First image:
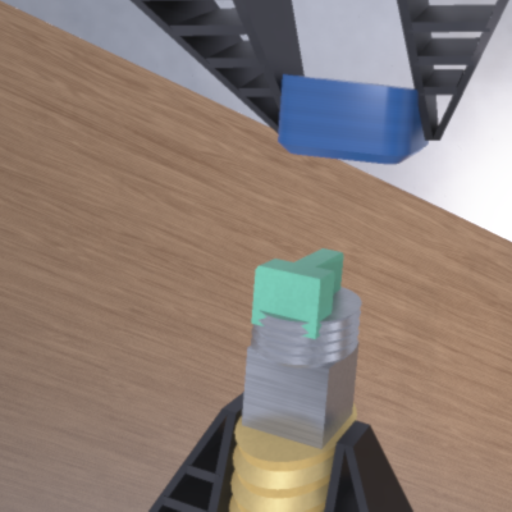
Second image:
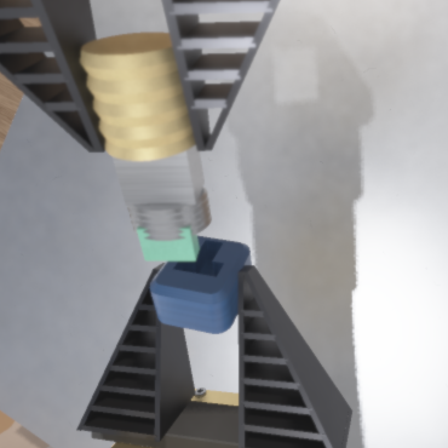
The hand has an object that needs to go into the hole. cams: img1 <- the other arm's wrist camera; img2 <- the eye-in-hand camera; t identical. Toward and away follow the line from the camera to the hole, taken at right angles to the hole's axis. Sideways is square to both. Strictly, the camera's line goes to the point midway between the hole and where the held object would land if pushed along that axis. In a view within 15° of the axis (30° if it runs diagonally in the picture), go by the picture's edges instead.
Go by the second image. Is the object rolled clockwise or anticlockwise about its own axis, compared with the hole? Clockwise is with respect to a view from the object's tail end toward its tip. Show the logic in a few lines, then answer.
Across its tip, its midline runs from (155, 244) to (200, 244)
Matched to the hole, that would run from (157, 241) to (198, 248)
So it's rolled about 13° anticlockwise
Answer: anticlockwise
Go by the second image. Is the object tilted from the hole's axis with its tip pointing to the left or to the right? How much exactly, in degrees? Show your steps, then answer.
Tip at (177, 244)
50 mm back along its center line: (141, 79)
If it were straight, that would be at (141, 79)
The difference has a component of 0.0 px to the left
At about 4.54 px/mm, that's 0.0 / 4.54 = 0.0 mm
Its tail end leans asin(0.0 / 50) = 0° that way
Answer: 0 degrees
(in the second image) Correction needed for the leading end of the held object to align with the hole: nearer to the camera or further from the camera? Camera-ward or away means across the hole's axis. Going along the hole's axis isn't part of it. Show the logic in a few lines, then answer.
The second image: tip at (177, 244), hole at (204, 256)
The first image: tip at (312, 260), hole at (364, 150)
Let g be the gap along the axis, d the offset away from the second image's camera, and s the offset to the right in the second image
s ≈ -7.3 mm
In the second image it looks 5.1 mm out along the axis: 0.75 g + 0.66 d + 0.02 s = 5.1
In the first image it looks 23.1 mm out along the axis: 0.99 g - 0.09 d - 0.12 s = 23.1
Solving: g = 21.0 mm, d = -15.9 mm
Answer: further
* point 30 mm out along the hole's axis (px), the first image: (353, 271)
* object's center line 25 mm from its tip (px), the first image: (302, 376)
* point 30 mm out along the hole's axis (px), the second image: (191, 184)
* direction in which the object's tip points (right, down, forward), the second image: [0.03, 0.88, 0.47]
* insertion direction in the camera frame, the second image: [0.03, 0.88, 0.47]
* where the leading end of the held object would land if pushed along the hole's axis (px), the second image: (189, 296)
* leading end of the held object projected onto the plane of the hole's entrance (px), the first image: (320, 159)
